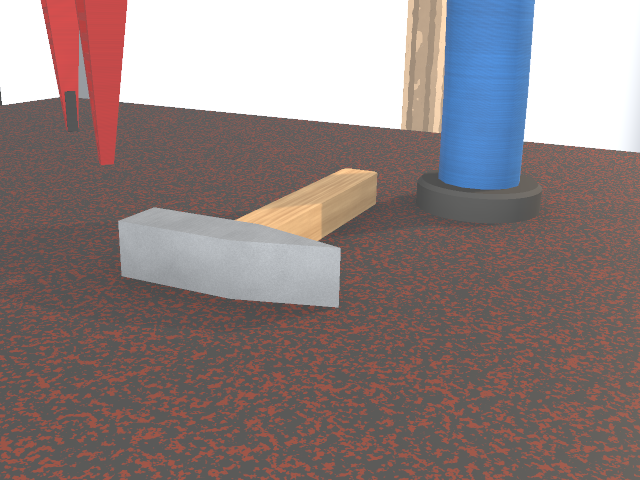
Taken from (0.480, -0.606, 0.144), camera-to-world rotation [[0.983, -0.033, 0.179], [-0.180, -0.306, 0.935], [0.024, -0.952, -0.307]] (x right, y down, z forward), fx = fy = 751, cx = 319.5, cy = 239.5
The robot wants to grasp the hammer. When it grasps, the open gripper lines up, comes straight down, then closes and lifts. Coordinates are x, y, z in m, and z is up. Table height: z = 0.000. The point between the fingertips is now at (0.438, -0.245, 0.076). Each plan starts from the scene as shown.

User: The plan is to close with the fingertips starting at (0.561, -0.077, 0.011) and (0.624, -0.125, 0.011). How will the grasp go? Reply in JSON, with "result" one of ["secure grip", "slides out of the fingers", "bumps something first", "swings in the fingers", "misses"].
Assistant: {"result": "swings in the fingers"}

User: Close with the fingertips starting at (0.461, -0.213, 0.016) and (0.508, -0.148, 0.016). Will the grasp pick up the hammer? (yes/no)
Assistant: no

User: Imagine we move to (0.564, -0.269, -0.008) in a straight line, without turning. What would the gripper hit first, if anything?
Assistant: The hammer

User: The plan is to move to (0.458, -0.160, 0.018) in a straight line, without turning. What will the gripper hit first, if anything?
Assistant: The hammer
